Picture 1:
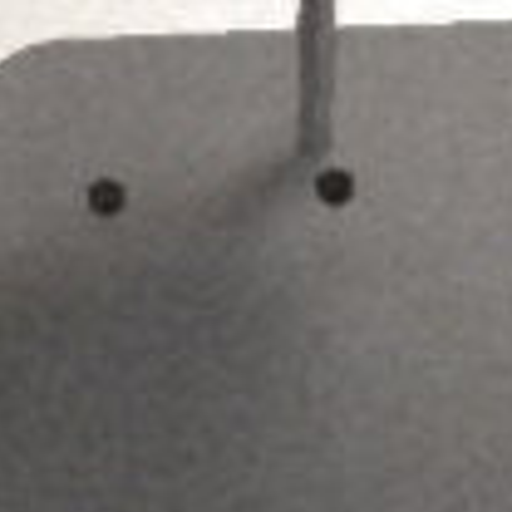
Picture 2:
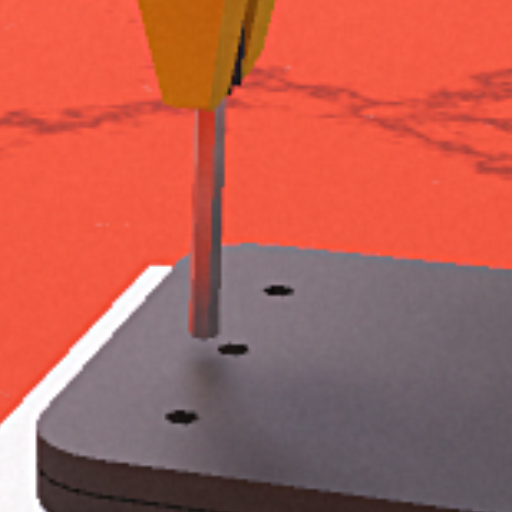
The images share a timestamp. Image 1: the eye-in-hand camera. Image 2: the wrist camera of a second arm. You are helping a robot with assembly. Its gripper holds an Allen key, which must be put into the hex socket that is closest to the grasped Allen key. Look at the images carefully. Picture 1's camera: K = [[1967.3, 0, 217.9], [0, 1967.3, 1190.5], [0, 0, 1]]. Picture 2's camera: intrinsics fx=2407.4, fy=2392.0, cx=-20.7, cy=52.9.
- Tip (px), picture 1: [313, 141]
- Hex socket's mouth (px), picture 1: [335, 187]
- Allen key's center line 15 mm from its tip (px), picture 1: [316, 28]
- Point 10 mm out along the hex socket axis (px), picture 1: [343, 113]
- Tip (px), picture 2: [203, 334]
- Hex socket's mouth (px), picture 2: [233, 349]
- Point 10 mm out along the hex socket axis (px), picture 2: [234, 251]
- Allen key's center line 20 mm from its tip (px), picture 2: [209, 137]
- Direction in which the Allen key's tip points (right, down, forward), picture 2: [0.00, 0.96, 0.29]
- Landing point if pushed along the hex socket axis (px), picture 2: [203, 352]
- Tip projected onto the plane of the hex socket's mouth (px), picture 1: [311, 155]
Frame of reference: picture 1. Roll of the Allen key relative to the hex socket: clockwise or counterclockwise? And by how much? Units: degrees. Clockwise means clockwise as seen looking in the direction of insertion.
Hard to tell from this view: probably between 13° clockwise and 17° counterclockwise. I'd look again from closer, or from another side.
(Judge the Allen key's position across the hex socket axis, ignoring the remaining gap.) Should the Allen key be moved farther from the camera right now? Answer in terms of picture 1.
No
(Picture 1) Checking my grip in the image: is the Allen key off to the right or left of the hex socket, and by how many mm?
Left, 2.0 mm
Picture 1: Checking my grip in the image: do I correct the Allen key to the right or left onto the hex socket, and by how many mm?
Right, 2.0 mm
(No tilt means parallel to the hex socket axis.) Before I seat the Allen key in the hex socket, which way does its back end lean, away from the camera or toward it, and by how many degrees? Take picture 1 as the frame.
Toward the camera, by 2 degrees.
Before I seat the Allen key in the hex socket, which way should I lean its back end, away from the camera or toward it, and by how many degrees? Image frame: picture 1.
Away from the camera, by 2 degrees.
